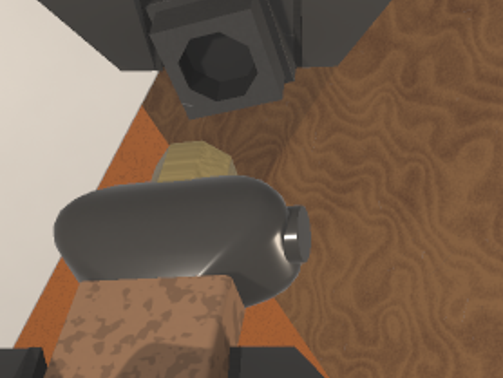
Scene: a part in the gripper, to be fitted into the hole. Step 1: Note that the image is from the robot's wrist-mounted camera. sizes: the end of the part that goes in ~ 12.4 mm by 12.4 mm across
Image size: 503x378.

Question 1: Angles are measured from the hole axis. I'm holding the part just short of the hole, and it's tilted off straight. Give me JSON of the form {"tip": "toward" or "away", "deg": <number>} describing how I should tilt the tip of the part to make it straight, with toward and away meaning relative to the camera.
{"tip": "away", "deg": 2.5}
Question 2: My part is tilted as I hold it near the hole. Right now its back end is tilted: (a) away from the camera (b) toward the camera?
a
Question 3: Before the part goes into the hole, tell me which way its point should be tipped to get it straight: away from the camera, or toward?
Away
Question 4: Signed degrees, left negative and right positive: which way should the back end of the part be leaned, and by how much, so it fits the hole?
+4.4°
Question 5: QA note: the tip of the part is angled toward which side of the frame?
Right
